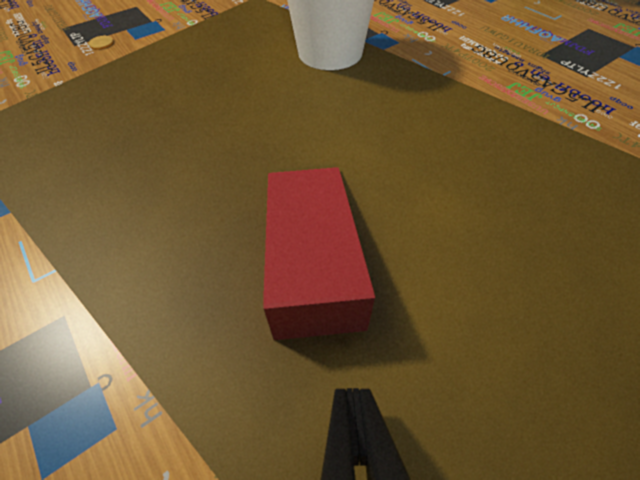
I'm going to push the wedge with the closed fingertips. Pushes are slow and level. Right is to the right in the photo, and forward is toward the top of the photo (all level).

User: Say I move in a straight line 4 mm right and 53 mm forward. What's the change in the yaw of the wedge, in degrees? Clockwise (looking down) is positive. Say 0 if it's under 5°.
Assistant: -10
